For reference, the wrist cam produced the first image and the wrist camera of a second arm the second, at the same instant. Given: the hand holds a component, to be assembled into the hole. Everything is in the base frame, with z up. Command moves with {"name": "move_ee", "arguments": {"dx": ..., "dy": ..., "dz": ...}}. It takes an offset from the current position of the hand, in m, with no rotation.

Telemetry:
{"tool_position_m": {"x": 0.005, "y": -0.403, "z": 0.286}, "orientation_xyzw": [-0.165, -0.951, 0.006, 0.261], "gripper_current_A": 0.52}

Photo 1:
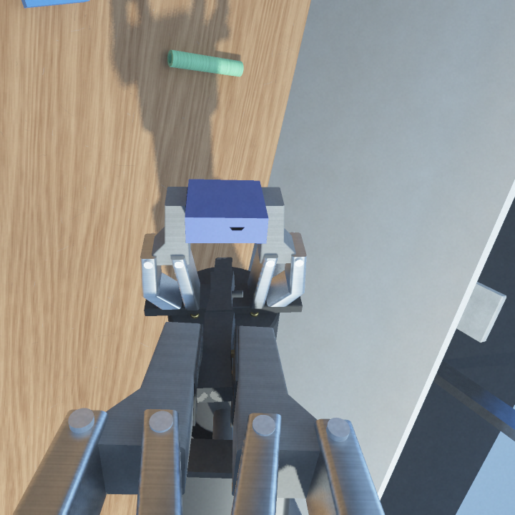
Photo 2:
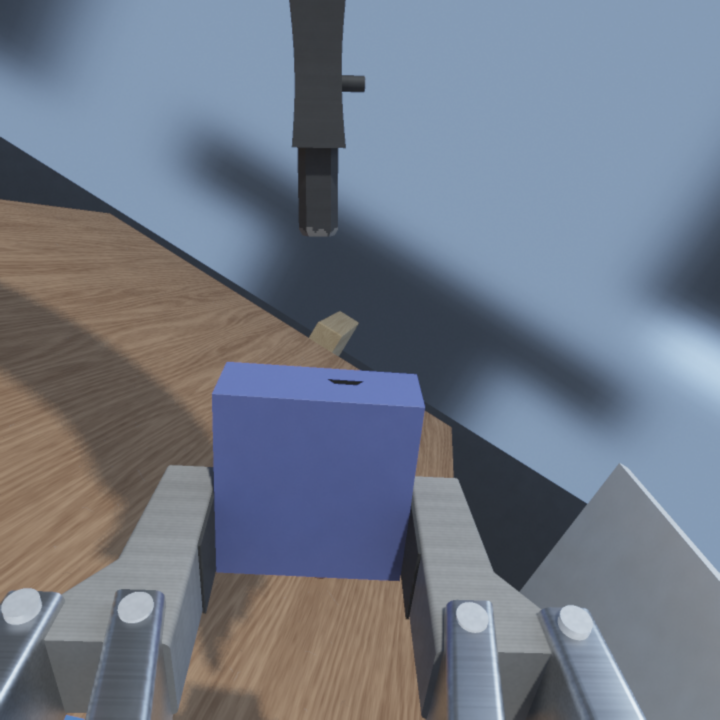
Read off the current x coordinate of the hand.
0.005 m
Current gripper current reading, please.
0.52 A
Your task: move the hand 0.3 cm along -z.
{"name": "move_ee", "arguments": {"dx": 0.000, "dy": 0.000, "dz": -0.003}}
